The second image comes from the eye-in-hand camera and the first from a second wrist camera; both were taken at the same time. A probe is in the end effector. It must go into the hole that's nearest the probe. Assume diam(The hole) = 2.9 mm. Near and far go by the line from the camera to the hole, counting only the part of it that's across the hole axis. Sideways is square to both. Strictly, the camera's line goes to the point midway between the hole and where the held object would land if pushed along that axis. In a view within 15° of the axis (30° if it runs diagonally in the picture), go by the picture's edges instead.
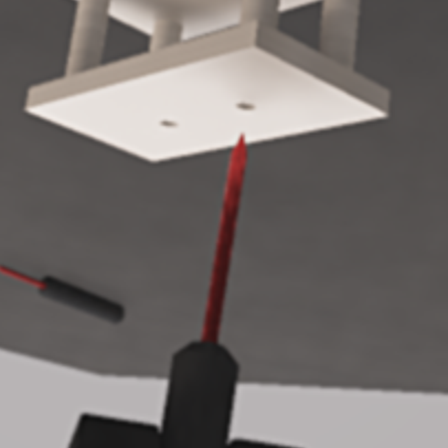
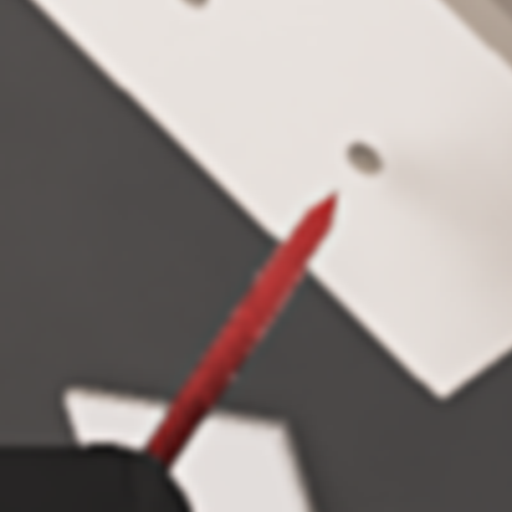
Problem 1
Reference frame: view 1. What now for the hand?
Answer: Swing the probe's rear end 6° farther from the camera, pivoting on its tip. Then push it straight in.
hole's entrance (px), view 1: (245, 106)
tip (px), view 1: (242, 133)
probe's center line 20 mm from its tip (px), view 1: (221, 267)
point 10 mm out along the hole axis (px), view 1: (237, 174)
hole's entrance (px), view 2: (364, 159)
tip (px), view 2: (337, 192)
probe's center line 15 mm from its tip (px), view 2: (248, 322)
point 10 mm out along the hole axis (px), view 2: (294, 242)
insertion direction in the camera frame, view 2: [0.57, -0.46, 0.68]
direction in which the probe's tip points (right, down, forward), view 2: [0.48, -0.44, 0.76]
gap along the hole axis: 3.9 mm
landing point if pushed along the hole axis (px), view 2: (364, 160)
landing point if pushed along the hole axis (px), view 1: (246, 106)
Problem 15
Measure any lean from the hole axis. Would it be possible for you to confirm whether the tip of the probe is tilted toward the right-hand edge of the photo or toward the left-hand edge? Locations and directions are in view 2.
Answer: It is tilted toward the left-hand edge.
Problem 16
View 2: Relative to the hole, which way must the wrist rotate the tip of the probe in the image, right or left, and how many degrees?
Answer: Right, 4 degrees
